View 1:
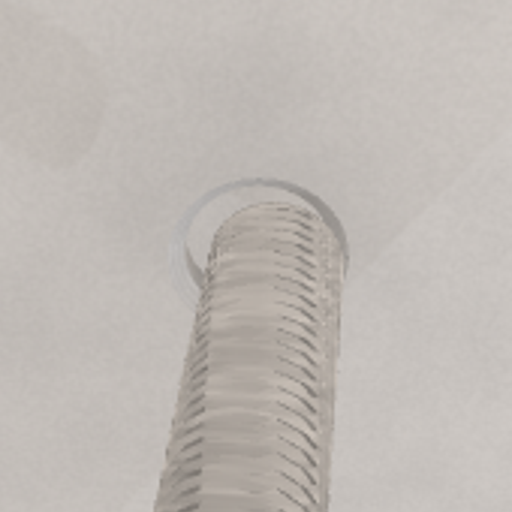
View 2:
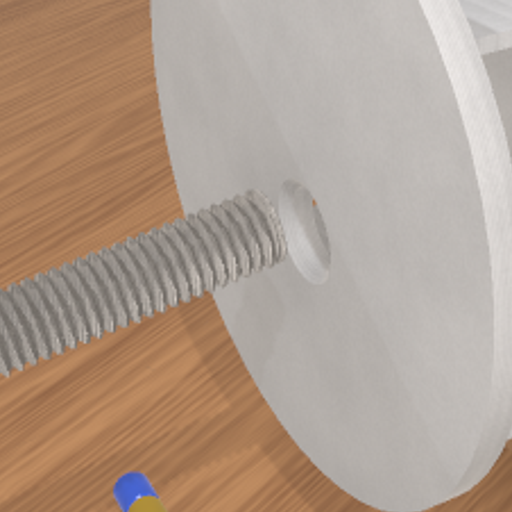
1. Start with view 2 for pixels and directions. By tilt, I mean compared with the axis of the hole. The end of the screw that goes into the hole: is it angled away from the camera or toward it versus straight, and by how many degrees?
Toward the camera, 3°

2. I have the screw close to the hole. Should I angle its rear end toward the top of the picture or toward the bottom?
Top

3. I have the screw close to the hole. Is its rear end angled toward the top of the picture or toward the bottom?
Bottom

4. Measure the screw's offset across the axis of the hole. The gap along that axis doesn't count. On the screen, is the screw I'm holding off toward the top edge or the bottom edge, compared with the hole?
top

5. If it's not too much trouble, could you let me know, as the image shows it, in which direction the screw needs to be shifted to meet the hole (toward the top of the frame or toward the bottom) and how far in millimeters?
Toward the bottom of the frame, 3 mm

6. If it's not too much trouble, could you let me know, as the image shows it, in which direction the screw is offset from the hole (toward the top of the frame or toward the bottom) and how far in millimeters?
Toward the top of the frame, 3 mm

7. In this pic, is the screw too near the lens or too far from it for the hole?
Too far
